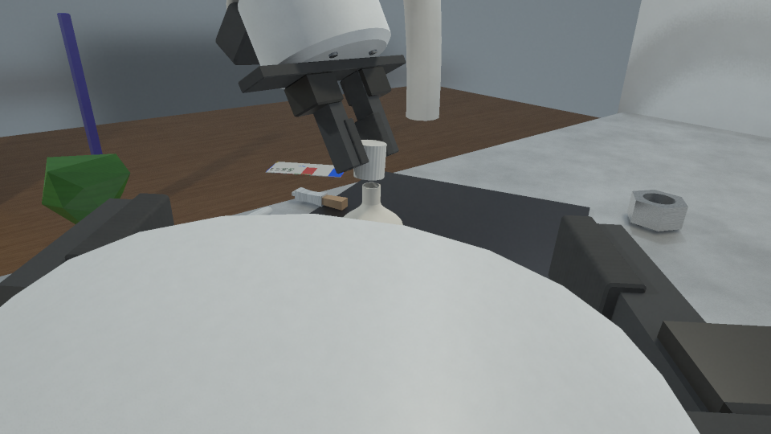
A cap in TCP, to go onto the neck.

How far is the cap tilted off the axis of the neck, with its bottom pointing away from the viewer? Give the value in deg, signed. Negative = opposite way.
-4
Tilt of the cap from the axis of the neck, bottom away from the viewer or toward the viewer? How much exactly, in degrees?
4° toward
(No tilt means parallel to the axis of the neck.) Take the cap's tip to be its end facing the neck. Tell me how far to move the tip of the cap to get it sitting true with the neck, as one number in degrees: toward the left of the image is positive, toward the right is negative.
-3°
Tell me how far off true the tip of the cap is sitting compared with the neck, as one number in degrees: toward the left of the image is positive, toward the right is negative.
3°
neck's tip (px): (371, 185)
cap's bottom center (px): (368, 176)
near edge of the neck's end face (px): (371, 188)
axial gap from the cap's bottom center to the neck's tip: 5.8 mm
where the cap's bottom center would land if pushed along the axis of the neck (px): (368, 185)
